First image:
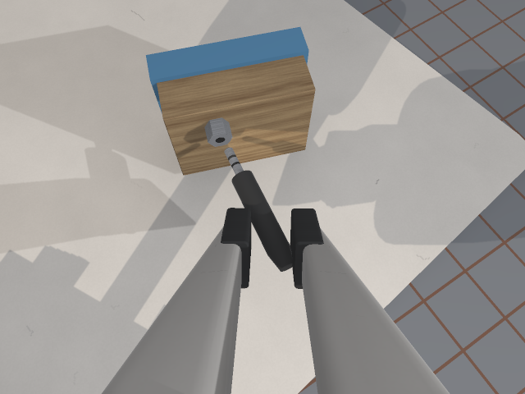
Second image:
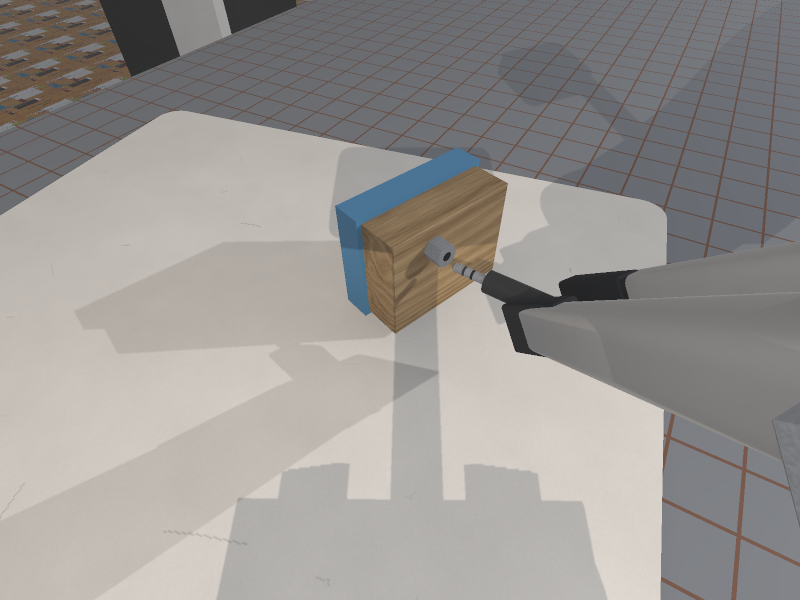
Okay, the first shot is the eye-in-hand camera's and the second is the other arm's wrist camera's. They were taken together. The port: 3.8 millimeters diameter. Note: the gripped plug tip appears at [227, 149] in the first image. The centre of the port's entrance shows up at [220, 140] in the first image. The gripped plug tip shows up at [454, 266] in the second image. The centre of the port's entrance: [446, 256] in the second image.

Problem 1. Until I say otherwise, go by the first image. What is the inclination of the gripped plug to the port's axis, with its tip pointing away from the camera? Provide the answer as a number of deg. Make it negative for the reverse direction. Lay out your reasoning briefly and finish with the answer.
If it were straight, the gripped plug would be seen about 60° from end-on
It's seen about 57° from end-on
Its tail end leans 60 - 57 = 3° nearer to the camera, so its tip points further from the camera
Answer: 3
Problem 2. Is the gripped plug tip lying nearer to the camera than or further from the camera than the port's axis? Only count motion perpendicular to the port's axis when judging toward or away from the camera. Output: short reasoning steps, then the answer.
The first image: tip at [227, 149], port at [220, 140]
The second image: tip at [454, 266], port at [446, 256]
Let g be the gap along the axis, d the offset away from the first image's camera, and s the offset to the right in the first image
s ≈ 2.0 mm
In the first image it looks 4.2 mm out along the axis: 0.85 g + 0.53 d = 4.2
In the second image it looks 1.4 mm across the axis (down is positive): 0.61 d - 0.79 s = 1.4
Solving: g = 1.9 mm, d = 4.9 mm
Answer: further
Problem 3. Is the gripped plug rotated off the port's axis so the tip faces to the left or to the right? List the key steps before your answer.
Tip at [227, 149]
50 mm back along its center line: [283, 259]
If it were straight, that would be at [256, 270]
The difference has a component of 28.2 px to the right
At about 2.89 px/mm, that's 28.2 / 2.89 = 9.8 mm
Its tail end leans asin(9.8 / 50) = 11° that way, so its tip points to the left
Answer: left
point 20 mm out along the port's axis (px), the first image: [230, 185]
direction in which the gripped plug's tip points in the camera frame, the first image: [-0.42, -0.80, 0.43]
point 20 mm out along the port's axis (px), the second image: [488, 286]
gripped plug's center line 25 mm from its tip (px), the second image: [515, 293]
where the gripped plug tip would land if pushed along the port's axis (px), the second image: [450, 263]
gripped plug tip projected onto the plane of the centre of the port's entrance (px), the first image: [226, 145]
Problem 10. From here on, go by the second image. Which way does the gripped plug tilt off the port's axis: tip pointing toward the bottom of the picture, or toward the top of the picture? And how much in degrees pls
down, 11°
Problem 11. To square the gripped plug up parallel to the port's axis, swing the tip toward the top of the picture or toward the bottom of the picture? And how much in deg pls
up, 11°
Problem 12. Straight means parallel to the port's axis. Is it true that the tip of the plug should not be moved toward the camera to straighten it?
Yes
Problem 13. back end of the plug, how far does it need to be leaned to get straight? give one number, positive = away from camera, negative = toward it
-4°
